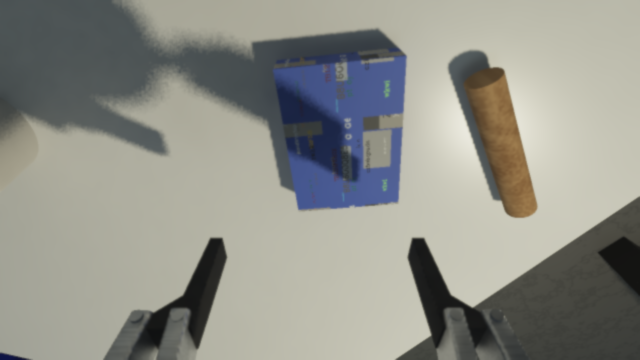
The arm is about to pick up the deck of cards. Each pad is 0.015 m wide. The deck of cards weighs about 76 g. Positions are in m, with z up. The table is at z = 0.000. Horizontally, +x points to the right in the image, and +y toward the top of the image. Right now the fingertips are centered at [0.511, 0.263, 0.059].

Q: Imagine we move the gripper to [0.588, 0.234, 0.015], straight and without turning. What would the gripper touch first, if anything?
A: Nothing

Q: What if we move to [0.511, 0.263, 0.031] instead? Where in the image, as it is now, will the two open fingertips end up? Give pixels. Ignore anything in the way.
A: [237, 210] and [397, 210]

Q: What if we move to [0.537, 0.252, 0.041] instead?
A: [282, 237] and [444, 237]

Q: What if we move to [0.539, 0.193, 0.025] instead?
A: [292, 279] and [420, 279]

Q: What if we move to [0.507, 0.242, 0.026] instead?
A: [238, 230] and [385, 230]

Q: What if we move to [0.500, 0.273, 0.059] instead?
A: [199, 233] and [390, 233]

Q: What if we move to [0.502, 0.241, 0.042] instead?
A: [223, 251] and [380, 251]
